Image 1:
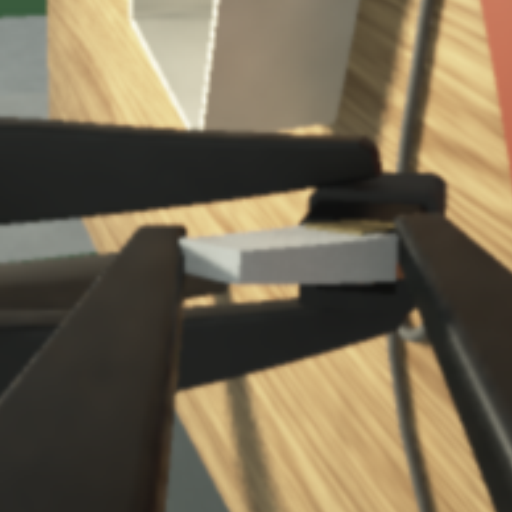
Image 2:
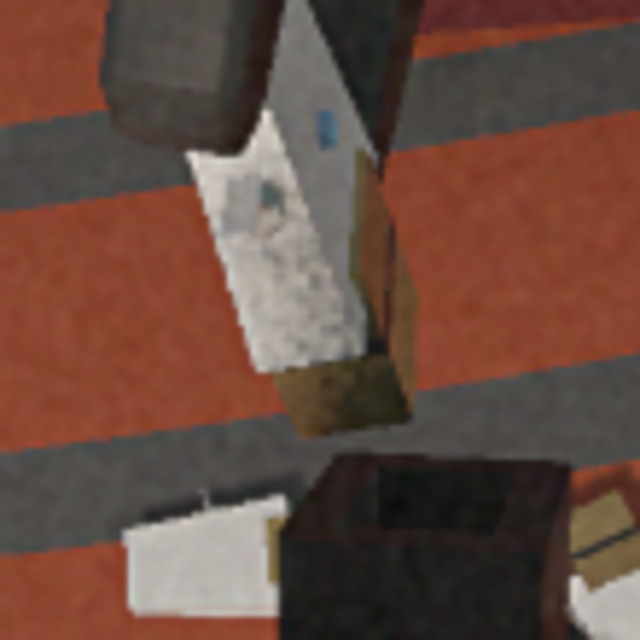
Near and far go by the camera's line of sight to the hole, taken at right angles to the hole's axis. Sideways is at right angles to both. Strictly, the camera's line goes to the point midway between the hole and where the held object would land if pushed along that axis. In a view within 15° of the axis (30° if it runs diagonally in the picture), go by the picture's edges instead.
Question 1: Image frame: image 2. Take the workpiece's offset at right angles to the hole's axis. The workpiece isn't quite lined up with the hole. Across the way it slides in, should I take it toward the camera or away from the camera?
toward
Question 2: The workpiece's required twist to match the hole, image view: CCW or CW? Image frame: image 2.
CW
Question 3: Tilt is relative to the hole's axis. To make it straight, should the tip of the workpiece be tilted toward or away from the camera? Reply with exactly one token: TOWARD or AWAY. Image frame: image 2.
TOWARD
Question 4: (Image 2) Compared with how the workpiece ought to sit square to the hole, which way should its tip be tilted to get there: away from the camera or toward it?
Toward it
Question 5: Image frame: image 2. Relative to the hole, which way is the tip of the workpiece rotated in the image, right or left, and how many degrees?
Right, 15.0 degrees
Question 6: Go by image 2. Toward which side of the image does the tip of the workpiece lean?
Right
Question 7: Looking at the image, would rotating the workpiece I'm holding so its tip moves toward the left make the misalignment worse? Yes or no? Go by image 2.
No
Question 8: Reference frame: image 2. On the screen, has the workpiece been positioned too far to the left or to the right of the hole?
It has been positioned too far to the left.
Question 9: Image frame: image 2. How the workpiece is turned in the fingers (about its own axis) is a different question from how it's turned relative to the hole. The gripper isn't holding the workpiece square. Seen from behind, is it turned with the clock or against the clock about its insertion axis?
It's turned with the clock.
